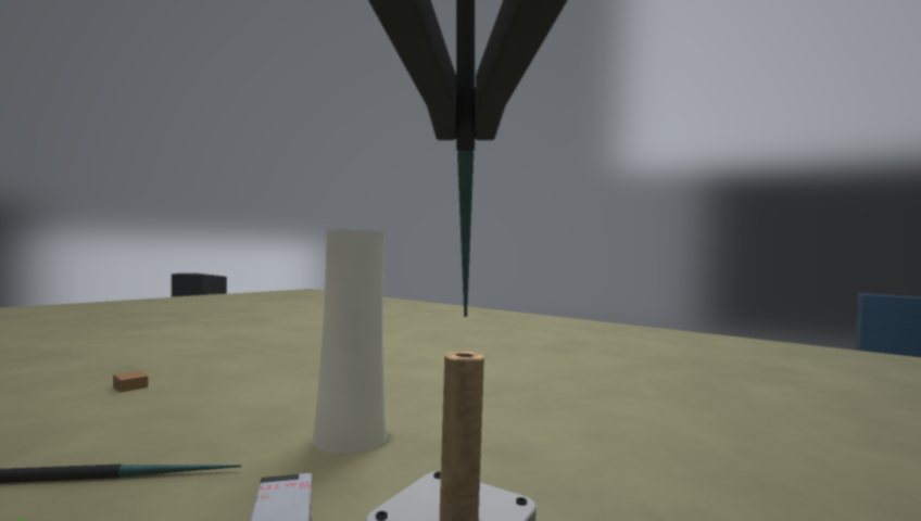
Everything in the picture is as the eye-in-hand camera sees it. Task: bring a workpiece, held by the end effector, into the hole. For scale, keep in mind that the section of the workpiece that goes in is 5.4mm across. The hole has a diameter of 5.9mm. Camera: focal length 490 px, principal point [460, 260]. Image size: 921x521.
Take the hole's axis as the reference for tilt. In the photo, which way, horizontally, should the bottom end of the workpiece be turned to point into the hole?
Left
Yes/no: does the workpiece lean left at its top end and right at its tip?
yes
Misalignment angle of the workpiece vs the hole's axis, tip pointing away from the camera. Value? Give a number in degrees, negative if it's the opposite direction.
-1
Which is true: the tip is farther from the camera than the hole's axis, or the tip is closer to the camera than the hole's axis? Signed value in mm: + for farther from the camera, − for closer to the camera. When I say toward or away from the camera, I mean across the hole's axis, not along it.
-1
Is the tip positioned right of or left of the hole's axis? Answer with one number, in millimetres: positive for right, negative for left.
0
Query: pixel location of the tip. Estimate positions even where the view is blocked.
[465, 316]
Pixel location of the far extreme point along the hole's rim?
[464, 353]
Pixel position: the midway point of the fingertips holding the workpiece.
[465, 122]
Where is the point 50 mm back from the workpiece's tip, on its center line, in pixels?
[465, 158]
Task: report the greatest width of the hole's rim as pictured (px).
18 px
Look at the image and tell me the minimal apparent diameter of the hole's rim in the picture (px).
4 px
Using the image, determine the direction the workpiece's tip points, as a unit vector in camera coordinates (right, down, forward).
[0.00, 1.00, 0.01]
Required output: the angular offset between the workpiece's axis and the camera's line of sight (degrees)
83°
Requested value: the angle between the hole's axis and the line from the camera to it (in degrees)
78°
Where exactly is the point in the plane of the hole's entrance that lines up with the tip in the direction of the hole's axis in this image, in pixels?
[464, 355]
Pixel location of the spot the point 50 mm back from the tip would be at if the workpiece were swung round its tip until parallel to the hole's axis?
[470, 158]
